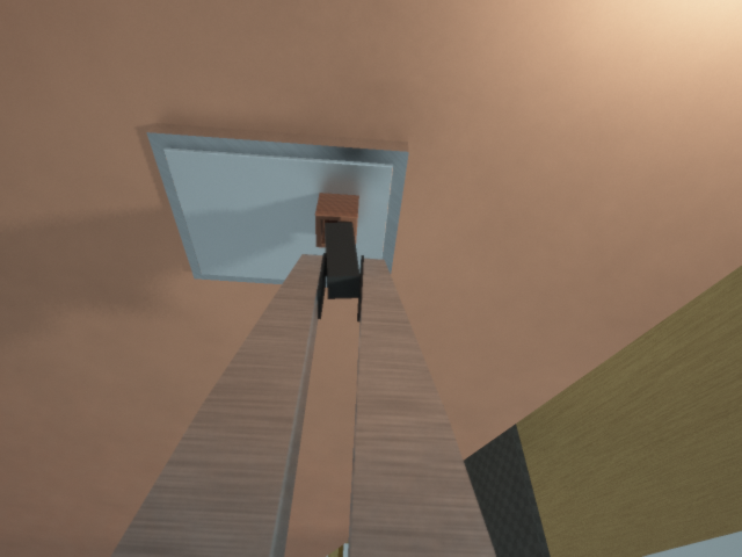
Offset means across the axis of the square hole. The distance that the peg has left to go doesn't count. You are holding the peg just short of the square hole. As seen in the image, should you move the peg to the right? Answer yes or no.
No
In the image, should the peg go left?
Yes
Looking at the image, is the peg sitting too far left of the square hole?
No
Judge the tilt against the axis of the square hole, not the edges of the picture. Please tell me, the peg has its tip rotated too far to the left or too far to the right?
Too far to the left.
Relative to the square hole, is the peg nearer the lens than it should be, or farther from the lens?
Nearer
